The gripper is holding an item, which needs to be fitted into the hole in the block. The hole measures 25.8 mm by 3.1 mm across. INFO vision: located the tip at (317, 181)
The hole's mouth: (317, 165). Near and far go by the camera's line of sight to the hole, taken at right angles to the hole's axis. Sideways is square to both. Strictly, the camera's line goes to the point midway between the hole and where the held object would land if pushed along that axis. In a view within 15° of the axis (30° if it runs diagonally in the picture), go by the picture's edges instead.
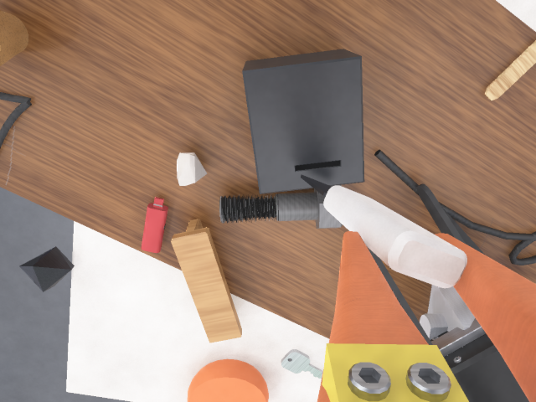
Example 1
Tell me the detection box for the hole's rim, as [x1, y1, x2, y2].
[295, 160, 340, 171]
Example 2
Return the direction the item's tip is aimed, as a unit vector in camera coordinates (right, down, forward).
[-0.14, -0.23, 0.96]
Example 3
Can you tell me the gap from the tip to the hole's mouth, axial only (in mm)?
5.7 mm
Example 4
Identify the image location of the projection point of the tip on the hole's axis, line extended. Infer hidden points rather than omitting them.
(319, 169)
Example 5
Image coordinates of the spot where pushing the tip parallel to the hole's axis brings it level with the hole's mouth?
(316, 177)
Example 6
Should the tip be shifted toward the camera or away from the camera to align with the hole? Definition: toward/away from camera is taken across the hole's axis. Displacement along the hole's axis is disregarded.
toward
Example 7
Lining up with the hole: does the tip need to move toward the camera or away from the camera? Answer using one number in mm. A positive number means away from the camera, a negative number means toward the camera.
-6.6
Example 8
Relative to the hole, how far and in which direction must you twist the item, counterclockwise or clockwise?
Twist it 30.0° counterclockwise.
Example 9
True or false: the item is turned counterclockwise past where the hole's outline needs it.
False
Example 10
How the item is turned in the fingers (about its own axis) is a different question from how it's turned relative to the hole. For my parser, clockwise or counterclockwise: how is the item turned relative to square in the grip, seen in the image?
clockwise
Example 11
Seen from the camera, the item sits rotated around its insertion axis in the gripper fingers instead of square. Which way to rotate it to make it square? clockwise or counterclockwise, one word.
counterclockwise
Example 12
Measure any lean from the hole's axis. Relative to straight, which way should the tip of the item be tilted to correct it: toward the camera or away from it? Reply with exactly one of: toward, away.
toward
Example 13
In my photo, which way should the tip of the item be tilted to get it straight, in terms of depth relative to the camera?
Toward the camera
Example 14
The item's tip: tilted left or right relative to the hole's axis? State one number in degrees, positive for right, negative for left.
-10.2
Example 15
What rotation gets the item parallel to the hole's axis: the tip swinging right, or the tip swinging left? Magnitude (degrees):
right, 10.2 degrees
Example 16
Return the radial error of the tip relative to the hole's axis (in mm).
7.3 mm
